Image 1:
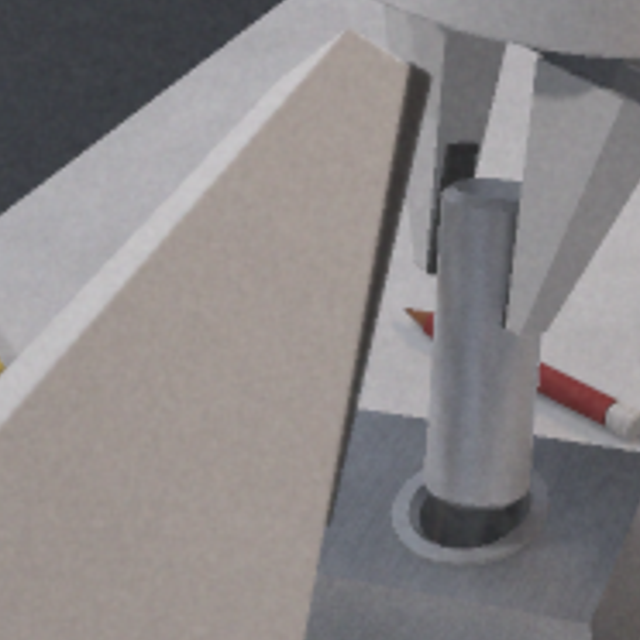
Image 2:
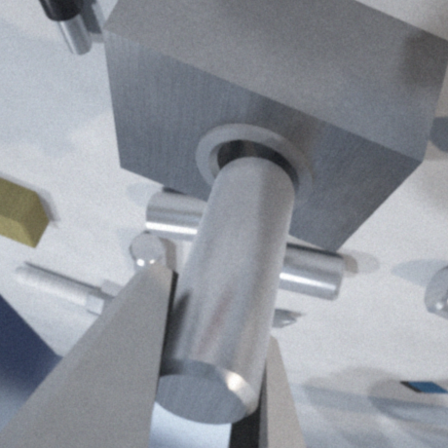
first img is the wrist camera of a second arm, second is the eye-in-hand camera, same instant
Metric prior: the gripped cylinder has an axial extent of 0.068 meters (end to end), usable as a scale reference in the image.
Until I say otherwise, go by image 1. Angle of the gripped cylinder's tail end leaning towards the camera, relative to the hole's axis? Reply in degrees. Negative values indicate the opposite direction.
-17.0

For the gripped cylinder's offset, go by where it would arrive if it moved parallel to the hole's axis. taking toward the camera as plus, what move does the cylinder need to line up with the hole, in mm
-1 mm

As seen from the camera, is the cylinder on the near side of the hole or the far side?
near

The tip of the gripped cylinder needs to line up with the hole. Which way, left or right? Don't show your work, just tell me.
Left

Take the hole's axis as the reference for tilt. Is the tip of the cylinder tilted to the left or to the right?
The tip is tilted to the left.

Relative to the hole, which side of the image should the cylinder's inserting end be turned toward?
Right

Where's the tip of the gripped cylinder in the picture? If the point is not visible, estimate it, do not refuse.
[476, 491]

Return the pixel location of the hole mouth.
[470, 504]

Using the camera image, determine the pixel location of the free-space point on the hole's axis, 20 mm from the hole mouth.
[458, 437]

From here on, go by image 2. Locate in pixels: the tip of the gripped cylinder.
[254, 190]

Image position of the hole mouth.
[252, 175]

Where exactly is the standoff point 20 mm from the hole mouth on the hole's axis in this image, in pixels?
[230, 234]

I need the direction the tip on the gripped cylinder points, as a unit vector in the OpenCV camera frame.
[0.20, -0.78, 0.59]

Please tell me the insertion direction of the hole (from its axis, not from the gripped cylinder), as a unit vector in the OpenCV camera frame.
[0.33, -0.90, 0.27]

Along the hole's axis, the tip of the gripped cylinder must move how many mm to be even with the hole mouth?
4 mm

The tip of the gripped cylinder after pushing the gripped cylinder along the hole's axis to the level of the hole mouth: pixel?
[259, 177]

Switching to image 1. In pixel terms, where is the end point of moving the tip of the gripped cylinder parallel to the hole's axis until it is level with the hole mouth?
[478, 505]

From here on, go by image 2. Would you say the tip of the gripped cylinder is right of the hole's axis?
Yes

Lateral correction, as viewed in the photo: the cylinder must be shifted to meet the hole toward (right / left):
Left

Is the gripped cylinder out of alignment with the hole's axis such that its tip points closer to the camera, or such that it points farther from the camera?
Farther

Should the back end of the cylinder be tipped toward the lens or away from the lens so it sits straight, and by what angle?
Away from the lens, 20.7°
